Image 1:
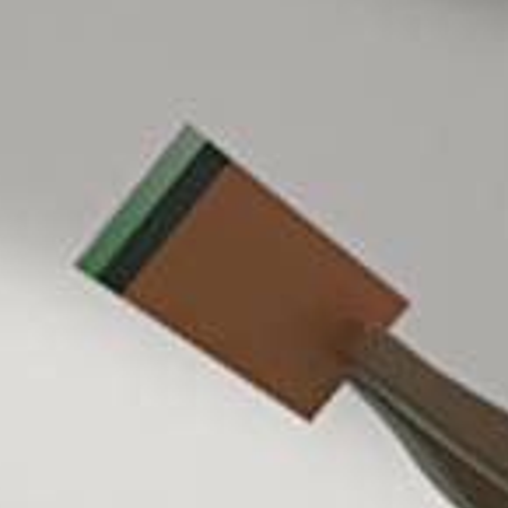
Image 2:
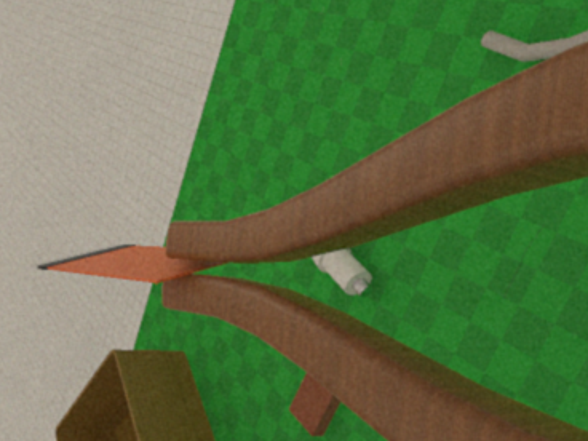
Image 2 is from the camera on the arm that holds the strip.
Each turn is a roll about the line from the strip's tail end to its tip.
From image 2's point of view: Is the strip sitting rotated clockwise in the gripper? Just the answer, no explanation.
No
